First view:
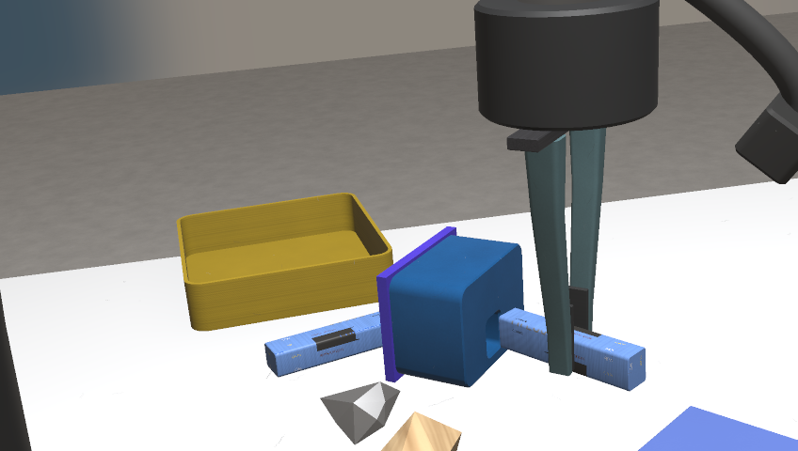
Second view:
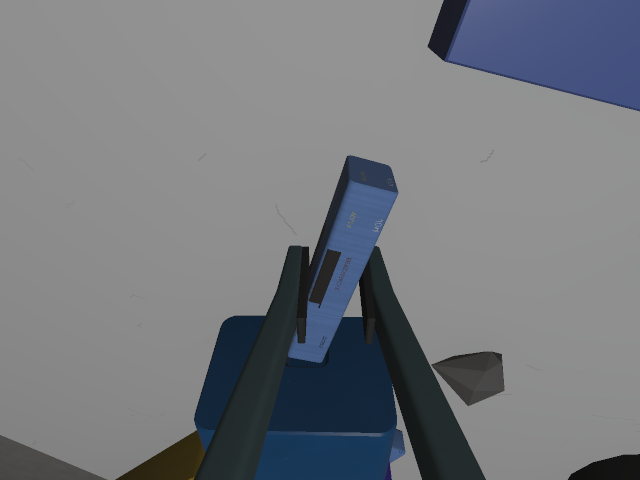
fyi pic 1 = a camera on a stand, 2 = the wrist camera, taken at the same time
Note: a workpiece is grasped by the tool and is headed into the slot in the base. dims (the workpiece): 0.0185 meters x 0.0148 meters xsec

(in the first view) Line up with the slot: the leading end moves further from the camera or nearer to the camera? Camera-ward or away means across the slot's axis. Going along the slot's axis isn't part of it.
further
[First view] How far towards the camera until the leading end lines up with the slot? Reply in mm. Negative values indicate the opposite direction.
-3
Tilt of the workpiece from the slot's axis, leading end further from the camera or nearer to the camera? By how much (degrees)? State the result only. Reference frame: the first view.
further, 14 degrees
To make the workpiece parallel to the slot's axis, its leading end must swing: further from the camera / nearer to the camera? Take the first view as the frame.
nearer
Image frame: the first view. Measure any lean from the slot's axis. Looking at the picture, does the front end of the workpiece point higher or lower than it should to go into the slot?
higher
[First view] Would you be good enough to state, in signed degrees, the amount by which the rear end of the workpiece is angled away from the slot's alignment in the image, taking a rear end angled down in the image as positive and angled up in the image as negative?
+7°
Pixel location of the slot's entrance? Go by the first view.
(494, 333)
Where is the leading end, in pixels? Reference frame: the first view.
(508, 327)
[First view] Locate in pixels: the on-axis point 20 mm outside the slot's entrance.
(528, 340)
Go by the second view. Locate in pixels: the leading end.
(305, 341)
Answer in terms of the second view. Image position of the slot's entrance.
(306, 344)
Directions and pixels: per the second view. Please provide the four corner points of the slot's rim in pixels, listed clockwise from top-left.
(289, 326), (325, 327), (325, 364), (285, 364)
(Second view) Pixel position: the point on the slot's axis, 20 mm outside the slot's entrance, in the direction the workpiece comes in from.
(305, 312)
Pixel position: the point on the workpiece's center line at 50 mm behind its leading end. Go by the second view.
(341, 249)
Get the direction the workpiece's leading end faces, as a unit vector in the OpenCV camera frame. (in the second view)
[-0.27, 0.77, 0.57]
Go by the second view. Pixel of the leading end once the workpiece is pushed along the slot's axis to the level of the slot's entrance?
(306, 355)
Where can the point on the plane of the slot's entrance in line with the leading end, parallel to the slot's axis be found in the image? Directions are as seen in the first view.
(493, 324)
